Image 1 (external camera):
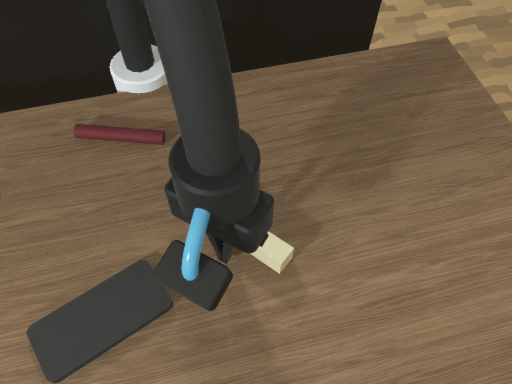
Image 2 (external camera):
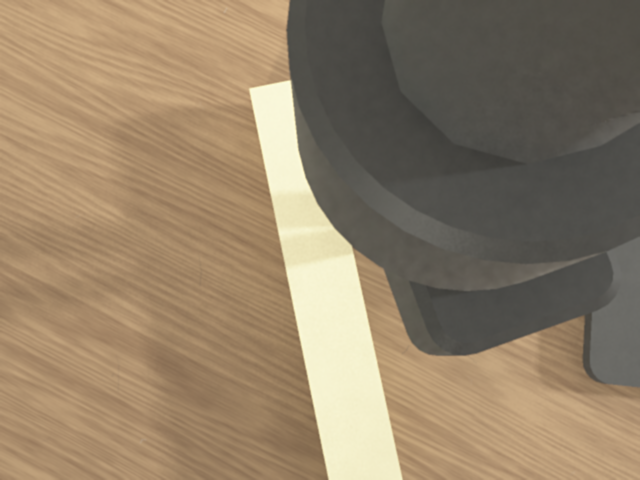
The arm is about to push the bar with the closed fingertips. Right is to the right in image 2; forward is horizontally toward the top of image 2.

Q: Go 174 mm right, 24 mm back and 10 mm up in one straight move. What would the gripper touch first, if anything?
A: Nothing
